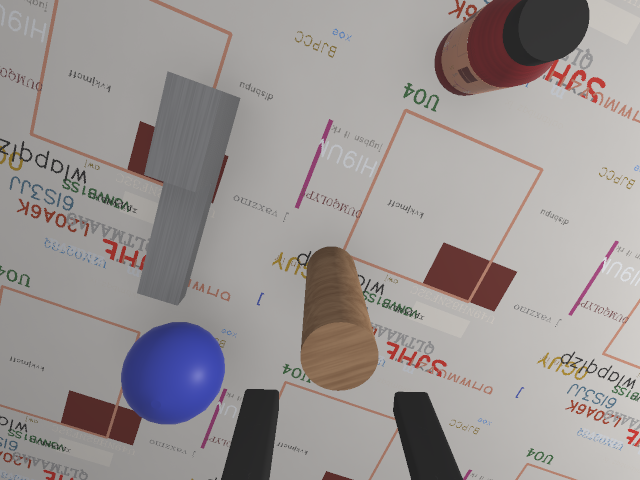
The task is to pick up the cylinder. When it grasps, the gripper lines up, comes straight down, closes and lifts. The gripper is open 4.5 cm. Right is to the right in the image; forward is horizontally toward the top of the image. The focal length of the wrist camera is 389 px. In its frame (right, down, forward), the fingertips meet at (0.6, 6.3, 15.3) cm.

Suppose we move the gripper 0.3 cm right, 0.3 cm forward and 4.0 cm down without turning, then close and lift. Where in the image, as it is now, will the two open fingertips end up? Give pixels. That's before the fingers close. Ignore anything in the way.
(293, 338) and (385, 340)

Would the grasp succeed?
Yes

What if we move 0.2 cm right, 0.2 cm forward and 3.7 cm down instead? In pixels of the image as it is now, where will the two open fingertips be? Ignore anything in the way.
(290, 346) and (383, 348)

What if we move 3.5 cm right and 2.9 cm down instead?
(360, 357) and (456, 359)
